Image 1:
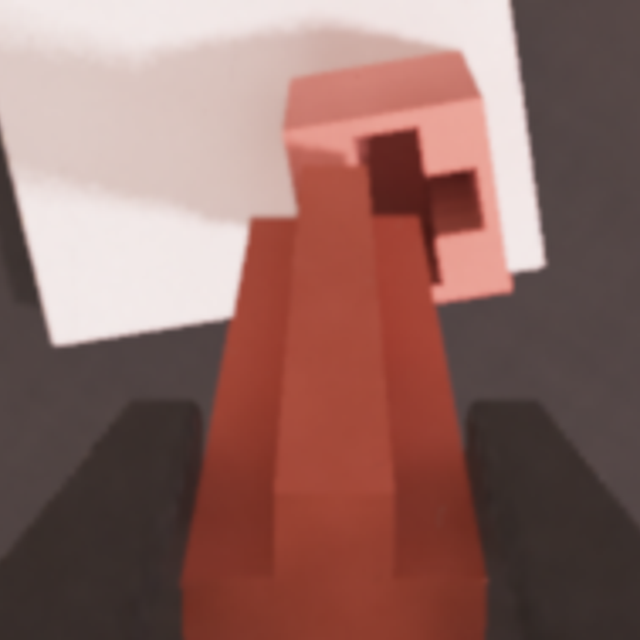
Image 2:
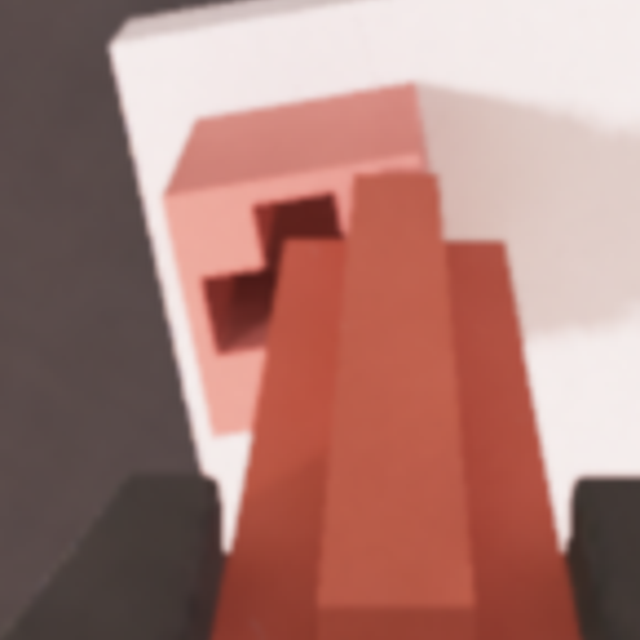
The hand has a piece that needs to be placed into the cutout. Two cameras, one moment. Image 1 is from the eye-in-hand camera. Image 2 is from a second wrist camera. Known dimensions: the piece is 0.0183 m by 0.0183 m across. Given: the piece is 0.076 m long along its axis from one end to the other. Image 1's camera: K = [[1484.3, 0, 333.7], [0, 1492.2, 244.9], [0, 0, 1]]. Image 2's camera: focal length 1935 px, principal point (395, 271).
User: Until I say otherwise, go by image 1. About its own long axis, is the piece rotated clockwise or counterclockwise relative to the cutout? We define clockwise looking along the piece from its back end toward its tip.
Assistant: Clockwise
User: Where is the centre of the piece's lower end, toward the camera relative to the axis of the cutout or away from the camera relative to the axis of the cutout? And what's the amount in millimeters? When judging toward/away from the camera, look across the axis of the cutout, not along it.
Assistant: Away, 2 mm
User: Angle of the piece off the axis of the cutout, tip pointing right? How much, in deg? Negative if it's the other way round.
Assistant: 0.0
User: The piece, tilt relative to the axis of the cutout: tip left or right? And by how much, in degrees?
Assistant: 0.0°
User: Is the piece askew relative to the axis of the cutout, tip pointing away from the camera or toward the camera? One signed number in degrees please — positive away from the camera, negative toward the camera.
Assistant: 0.0
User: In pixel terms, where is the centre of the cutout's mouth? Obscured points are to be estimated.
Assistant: (398, 212)
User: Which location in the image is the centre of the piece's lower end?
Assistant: (334, 247)
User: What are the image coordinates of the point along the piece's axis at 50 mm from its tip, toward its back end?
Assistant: (334, 446)
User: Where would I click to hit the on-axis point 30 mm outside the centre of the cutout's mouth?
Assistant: (412, 305)
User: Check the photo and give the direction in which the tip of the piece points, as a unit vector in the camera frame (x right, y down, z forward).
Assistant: [0.00, -0.30, 0.95]
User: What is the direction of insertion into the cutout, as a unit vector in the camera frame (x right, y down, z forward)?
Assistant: [0.00, -0.30, 0.95]
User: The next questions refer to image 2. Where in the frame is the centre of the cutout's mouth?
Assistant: (312, 300)
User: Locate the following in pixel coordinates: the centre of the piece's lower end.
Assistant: (395, 279)
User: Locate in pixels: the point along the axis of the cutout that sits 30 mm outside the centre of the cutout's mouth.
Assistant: (295, 434)
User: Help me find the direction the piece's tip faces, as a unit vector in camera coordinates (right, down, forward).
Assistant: [0.00, -0.30, 0.95]
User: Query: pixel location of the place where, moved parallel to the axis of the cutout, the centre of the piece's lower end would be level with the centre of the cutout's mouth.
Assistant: (395, 267)
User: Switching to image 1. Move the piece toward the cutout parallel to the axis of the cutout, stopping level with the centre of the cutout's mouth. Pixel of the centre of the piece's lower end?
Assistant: (334, 237)
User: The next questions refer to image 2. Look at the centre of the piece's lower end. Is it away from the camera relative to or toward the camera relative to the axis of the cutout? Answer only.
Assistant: Toward
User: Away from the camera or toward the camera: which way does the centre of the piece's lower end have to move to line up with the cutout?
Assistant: Away
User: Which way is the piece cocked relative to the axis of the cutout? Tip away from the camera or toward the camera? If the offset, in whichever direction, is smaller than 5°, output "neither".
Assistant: neither
